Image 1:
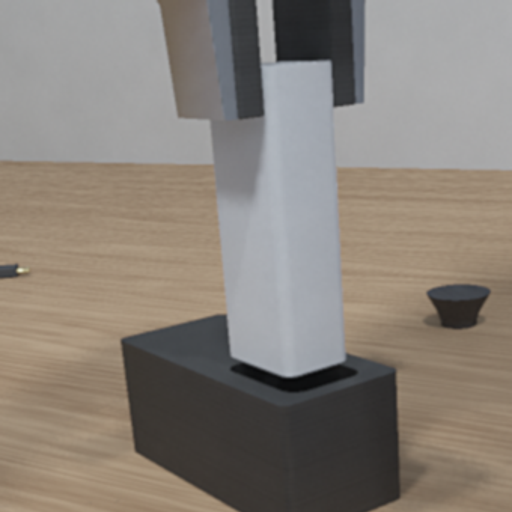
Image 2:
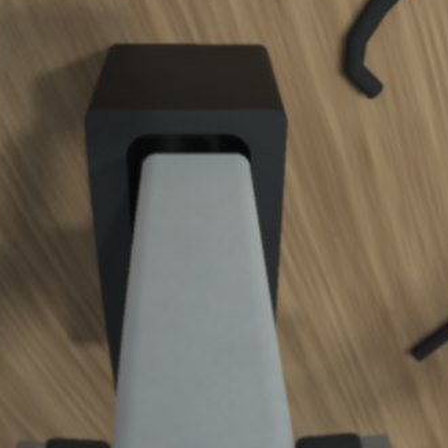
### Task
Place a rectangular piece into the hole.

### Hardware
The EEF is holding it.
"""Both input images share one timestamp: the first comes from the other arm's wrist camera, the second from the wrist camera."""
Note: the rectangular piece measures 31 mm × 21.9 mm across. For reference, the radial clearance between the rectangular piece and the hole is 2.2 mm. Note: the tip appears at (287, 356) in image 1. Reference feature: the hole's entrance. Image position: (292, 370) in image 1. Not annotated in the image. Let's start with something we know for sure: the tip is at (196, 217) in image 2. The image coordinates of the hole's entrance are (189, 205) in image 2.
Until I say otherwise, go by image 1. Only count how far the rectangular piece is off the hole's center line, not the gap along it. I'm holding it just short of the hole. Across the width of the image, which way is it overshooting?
To the left.
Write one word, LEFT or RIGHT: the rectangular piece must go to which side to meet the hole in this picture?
RIGHT
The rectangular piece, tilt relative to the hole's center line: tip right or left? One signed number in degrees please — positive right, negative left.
0
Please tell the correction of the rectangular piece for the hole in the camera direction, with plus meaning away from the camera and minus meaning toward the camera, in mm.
+1 mm
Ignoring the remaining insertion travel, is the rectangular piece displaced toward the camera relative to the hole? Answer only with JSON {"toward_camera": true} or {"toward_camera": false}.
{"toward_camera": true}
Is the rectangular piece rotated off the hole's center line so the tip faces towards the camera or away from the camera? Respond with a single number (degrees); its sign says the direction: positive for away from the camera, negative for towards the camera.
0
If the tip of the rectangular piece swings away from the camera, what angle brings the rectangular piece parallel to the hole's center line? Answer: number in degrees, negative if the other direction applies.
0
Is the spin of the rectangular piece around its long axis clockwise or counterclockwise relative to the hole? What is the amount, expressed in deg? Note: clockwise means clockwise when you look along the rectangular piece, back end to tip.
0 degrees
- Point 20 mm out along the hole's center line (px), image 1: (288, 304)
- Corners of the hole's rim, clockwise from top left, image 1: (222, 368), (292, 348), (366, 372), (293, 395)
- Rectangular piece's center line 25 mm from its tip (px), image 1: (281, 272)
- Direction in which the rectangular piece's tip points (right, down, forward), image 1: [0.06, 0.93, 0.35]
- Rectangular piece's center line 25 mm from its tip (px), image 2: (198, 293)
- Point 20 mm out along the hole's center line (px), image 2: (189, 261)
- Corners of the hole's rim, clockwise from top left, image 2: (124, 133), (251, 133), (247, 268), (134, 268)
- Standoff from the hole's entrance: 4 mm
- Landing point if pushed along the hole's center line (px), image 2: (196, 206)
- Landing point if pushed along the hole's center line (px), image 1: (288, 371)
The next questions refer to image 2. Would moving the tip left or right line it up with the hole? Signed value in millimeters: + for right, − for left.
-2
